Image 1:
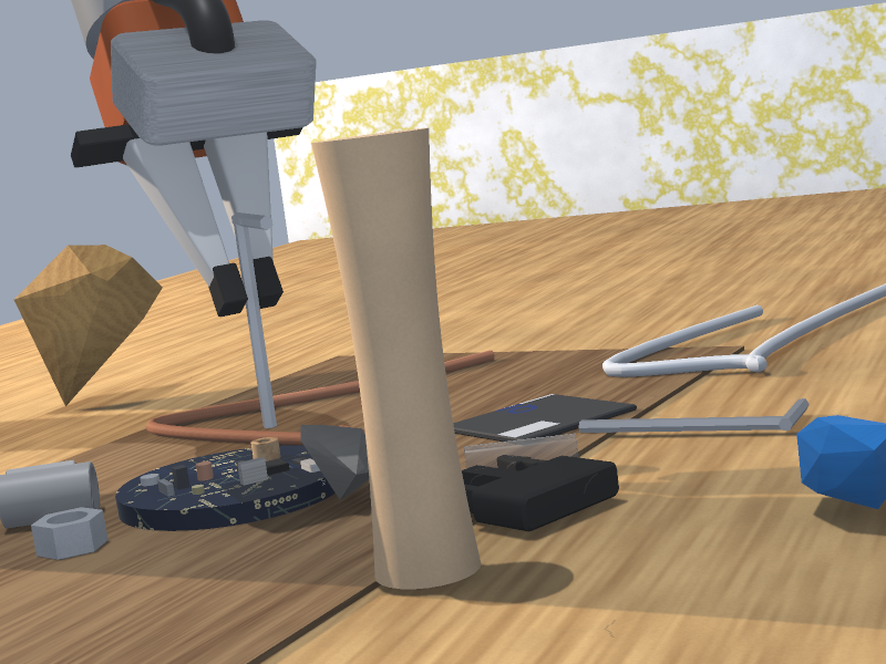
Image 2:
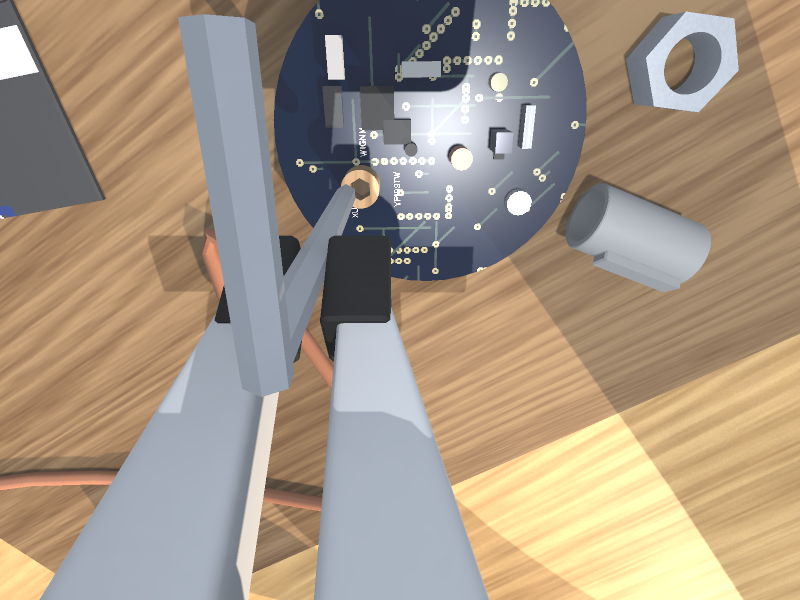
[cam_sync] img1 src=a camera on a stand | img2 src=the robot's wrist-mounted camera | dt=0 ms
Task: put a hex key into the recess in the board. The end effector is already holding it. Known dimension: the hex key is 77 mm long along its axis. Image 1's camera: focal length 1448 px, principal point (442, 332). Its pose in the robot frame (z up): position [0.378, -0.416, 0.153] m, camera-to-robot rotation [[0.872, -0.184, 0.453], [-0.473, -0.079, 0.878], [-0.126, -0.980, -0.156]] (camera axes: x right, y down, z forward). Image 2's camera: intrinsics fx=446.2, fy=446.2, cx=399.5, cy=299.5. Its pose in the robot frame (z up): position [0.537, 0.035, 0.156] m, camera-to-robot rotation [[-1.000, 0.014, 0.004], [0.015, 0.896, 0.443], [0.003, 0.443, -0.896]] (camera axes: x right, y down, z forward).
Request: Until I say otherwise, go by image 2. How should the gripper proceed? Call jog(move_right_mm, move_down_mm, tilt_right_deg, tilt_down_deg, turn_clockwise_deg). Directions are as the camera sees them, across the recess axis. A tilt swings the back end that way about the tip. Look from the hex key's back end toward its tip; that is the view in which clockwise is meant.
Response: jog(2.9, -0.1, 0, 2, -1)
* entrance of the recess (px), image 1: (264, 440)
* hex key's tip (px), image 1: (270, 427)
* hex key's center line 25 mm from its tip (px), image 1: (260, 358)
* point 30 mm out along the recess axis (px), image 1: (252, 357)
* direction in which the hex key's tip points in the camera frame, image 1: [0.12, 0.98, 0.19]
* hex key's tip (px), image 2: (346, 193)
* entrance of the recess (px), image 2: (360, 189)
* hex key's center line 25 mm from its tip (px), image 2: (333, 220)
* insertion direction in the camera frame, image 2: [0.00, -0.44, 0.90]
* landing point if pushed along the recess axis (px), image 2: (348, 189)
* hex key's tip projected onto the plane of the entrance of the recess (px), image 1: (272, 438)

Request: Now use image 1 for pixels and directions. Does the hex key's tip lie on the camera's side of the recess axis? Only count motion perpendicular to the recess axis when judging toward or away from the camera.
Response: no

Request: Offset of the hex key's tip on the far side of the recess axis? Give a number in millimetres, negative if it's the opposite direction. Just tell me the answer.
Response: 1.0
